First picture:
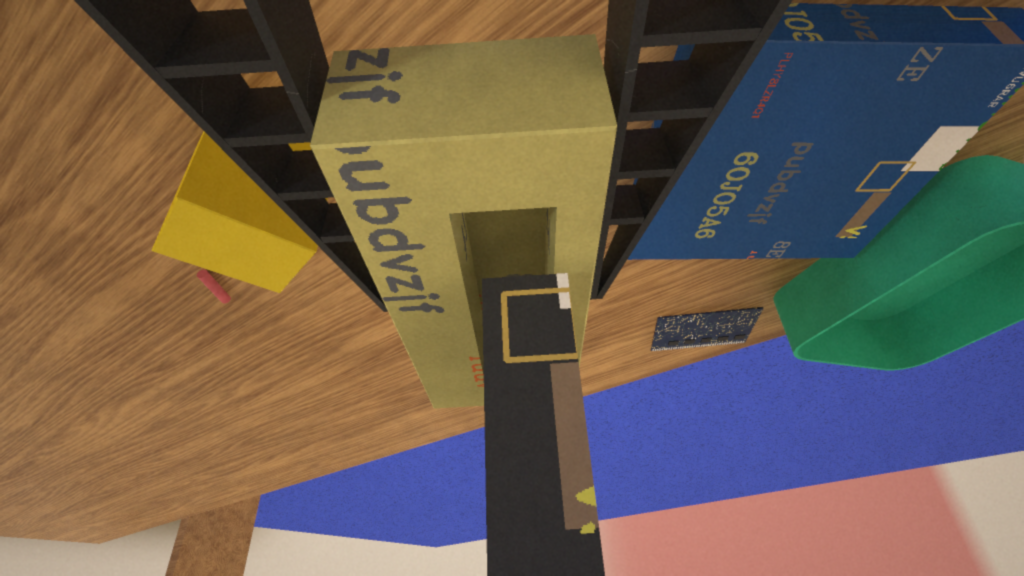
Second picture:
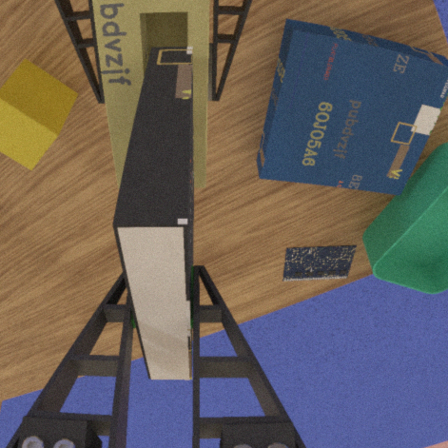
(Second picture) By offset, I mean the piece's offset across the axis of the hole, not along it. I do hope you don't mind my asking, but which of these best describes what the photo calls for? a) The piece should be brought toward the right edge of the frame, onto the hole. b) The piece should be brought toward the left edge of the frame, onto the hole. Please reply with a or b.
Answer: b

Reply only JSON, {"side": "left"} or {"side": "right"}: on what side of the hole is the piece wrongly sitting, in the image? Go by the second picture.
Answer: {"side": "right"}

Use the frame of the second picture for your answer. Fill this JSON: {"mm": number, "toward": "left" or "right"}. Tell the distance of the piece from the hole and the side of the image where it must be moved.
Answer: {"mm": 4.9, "toward": "left"}

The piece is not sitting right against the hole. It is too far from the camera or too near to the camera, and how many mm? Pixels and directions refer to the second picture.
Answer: Too far from the camera, by 11.8 mm.
